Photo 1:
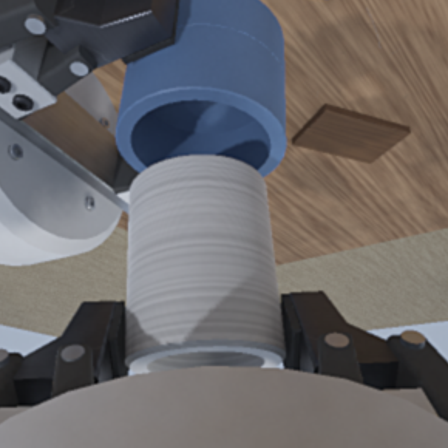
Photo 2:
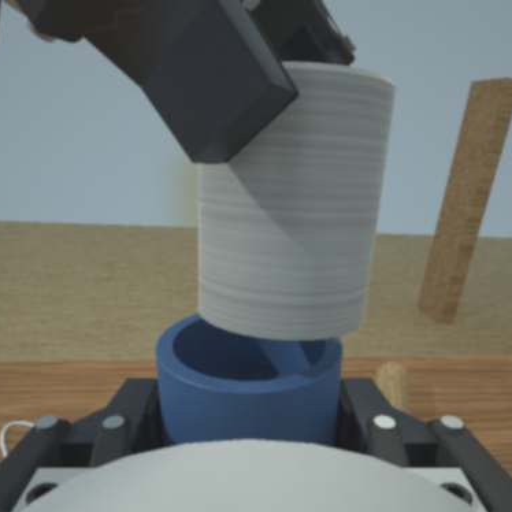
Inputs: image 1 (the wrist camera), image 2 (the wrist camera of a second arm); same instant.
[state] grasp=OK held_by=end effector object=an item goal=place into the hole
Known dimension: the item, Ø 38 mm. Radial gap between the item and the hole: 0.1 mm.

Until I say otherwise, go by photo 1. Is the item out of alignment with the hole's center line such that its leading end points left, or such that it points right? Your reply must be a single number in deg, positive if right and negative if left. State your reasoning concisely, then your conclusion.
Leading end at (198, 195)
30 mm back along its center line: (202, 297)
If it were straight, that would be at (190, 297)
The difference has a component of 12.0 px right
At about 3.96 px/mm, that's 12.0 / 3.96 = 3.0 mm
Its rear end leans asin(3.0 / 30) = 6° that way, so its leading end points left
So: -6
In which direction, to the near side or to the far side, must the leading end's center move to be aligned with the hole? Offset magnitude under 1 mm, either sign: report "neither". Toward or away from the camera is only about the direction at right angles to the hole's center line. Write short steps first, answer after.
Photo 1: leading end at (198, 195), hole at (200, 147)
Photo 2: leading end at (280, 310), hole at (249, 340)
Let g be the gap along the axis, d the offset away from photo 1's camera, and s the offset to the right in photo 1
s ≈ 0.3 mm
In photo 1 it looks 13.1 mm out along the axis: 0.81 g + 0.59 d = 13.1
In photo 2 it looks 7.1 mm out along the axis: 0.89 g - 0.24 d + 0.38 s = 7.1
Solving: g = 10.1 mm, d = 8.3 mm
So: Near side
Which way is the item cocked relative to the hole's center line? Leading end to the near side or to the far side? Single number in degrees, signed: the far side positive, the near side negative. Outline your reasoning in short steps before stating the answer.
If it were straight, the item would be seen about 59° from end-on
It's seen about 59° from end-on
Its rear end leans 59 - 59 = 0°
So: 0
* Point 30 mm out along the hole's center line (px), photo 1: (193, 247)
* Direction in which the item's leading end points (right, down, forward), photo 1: [-0.04, -0.89, 0.46]
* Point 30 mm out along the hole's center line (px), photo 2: (249, 220)
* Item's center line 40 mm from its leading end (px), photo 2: (293, 122)
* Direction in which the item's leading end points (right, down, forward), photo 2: [-0.05, 0.94, 0.34]
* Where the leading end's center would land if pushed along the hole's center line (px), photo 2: (279, 348)
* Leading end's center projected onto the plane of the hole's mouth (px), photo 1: (200, 165)
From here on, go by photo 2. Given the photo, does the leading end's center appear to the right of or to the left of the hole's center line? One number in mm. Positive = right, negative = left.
+7.4
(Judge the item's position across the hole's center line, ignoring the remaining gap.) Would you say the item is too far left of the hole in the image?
No
